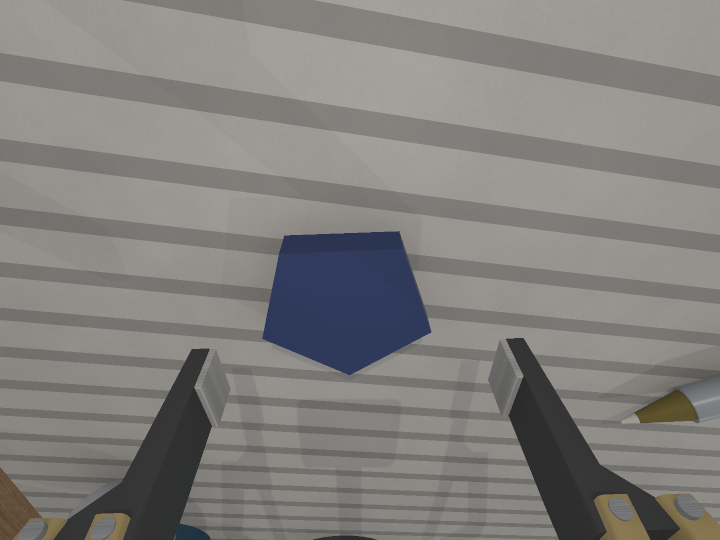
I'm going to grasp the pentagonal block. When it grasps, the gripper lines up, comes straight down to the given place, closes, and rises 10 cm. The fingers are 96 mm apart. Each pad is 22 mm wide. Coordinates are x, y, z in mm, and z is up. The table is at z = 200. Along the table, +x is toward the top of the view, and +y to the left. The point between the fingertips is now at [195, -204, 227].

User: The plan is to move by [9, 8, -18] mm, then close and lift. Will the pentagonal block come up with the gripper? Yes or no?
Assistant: Yes

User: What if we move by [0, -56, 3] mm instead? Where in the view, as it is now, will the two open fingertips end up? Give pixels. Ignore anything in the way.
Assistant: [380, 372] and [650, 363]

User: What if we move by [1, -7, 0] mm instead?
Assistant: [242, 367] and [511, 358]

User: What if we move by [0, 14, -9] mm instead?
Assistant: [193, 350] and [448, 342]

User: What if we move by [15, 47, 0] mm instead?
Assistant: [70, 342] and [361, 333]
